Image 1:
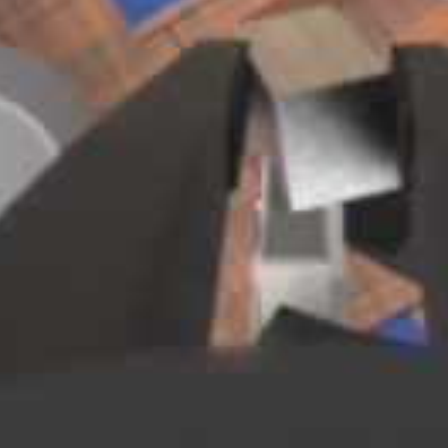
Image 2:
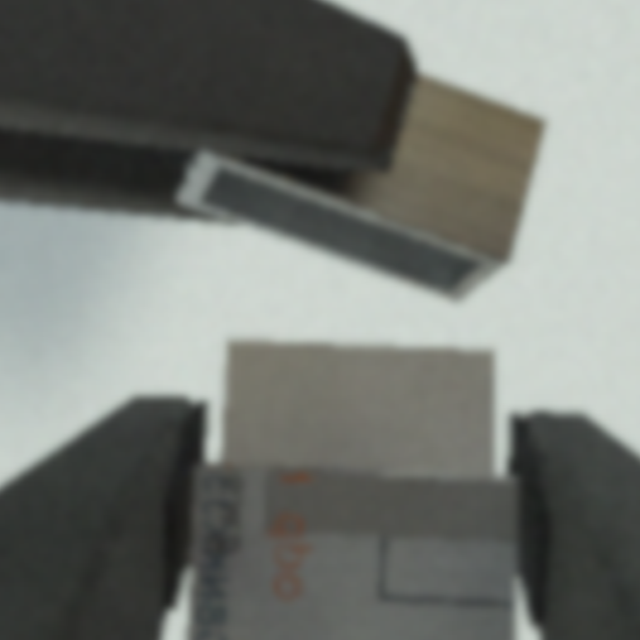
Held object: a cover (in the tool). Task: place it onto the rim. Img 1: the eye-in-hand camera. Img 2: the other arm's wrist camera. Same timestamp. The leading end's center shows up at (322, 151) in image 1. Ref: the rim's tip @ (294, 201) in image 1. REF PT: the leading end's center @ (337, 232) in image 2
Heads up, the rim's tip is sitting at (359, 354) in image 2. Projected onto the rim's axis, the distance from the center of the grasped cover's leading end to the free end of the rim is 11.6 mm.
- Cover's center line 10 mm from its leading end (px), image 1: (311, 87)
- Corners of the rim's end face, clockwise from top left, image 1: (263, 146), (326, 144), (330, 265), (257, 266)
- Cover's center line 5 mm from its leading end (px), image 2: (351, 188)
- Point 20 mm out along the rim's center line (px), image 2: (365, 169)
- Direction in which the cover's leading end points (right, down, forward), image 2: [-0.29, 0.89, -0.35]
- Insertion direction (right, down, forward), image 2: [-0.05, 0.96, -0.28]
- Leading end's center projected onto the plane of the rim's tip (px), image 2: (333, 343)
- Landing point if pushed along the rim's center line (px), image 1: (325, 212)
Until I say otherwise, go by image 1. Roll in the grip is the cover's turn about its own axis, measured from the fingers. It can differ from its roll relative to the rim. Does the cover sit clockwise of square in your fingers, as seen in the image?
No
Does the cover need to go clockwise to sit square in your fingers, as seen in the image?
Yes
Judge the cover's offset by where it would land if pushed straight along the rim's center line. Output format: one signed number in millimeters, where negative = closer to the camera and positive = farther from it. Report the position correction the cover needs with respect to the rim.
2.8
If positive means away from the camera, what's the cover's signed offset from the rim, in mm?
-2.8 mm
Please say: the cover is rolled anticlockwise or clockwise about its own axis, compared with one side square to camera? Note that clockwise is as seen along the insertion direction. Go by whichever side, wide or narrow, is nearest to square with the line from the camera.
Anticlockwise
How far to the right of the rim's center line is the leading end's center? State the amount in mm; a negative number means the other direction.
4.6
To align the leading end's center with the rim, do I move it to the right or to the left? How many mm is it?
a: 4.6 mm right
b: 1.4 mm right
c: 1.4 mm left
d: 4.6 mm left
d
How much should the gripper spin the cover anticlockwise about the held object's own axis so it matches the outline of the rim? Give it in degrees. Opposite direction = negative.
-14.4
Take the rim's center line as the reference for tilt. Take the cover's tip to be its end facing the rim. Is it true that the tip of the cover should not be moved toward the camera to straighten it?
Yes
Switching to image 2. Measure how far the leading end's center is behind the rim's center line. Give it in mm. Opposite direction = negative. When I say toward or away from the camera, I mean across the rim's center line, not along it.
-4.7
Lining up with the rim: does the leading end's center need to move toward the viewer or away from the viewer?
Away
